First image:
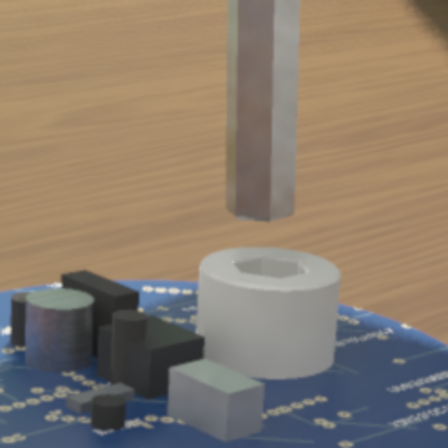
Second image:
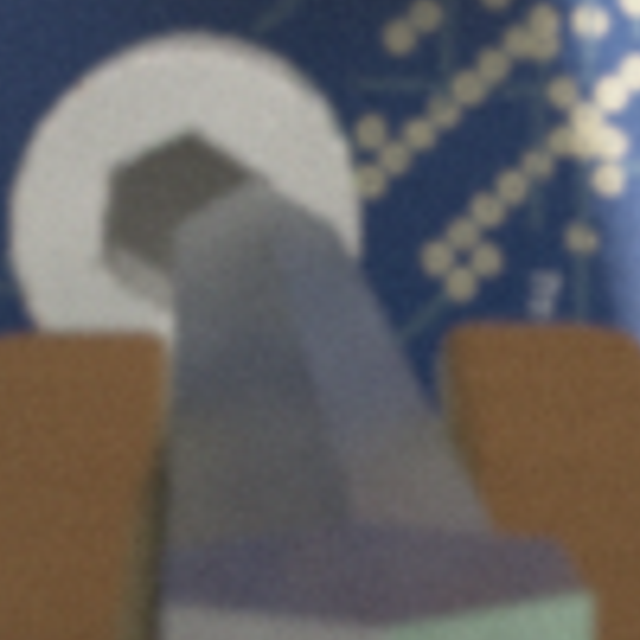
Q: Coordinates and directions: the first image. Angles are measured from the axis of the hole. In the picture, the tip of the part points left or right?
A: right
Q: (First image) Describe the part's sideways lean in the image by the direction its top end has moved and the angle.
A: Left, 3°
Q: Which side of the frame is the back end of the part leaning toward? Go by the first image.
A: Left
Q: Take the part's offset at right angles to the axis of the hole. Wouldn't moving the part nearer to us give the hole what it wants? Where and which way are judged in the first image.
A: Yes
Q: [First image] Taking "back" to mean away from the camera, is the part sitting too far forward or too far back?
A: too far back
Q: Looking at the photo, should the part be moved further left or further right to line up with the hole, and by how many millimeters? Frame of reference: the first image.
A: Further right, 1.7 mm
